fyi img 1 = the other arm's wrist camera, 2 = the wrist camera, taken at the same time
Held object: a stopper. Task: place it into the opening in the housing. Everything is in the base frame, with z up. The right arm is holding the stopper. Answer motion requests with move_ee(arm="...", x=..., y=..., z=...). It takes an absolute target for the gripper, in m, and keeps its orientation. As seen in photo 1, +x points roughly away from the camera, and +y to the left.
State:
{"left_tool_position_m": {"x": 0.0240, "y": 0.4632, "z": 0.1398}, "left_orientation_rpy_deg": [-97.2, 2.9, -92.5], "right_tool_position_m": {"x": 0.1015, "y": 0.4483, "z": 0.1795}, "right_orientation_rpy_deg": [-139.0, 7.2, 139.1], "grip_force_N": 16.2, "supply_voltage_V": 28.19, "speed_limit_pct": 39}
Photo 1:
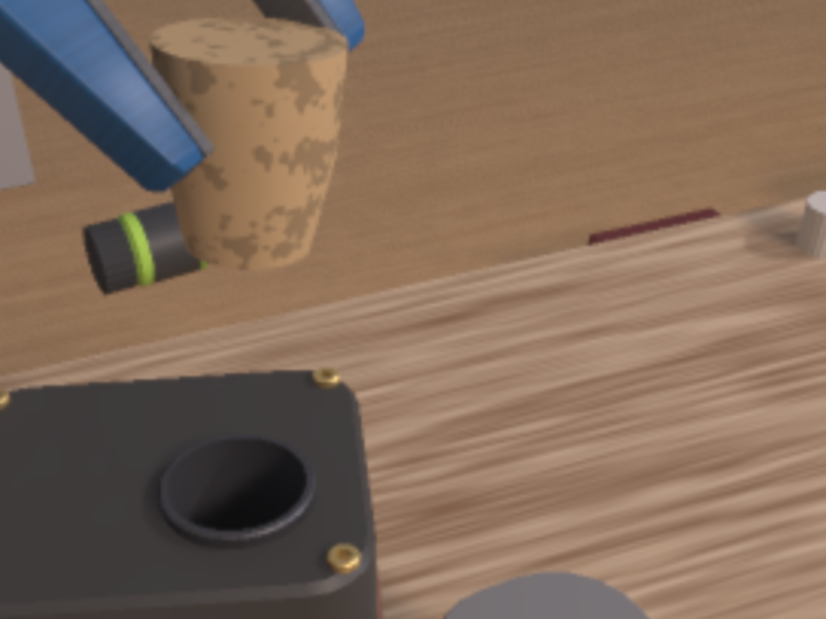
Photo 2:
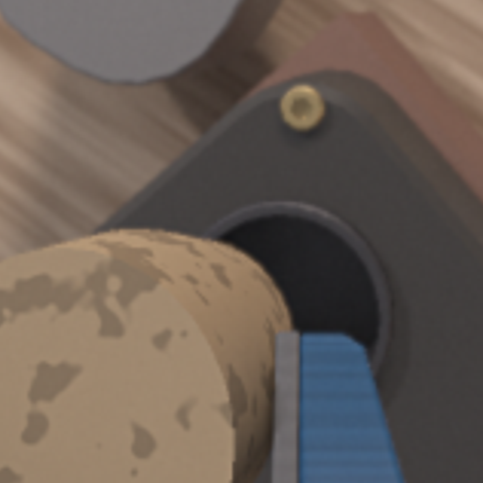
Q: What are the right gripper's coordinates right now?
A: {"x": 0.1015, "y": 0.4483, "z": 0.1795}
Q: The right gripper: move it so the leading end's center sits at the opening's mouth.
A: move_ee(arm="right", x=0.1064, y=0.4542, z=0.1339)
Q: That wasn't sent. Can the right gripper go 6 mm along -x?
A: move_ee(arm="right", x=0.0955, y=0.4483, z=0.1795)
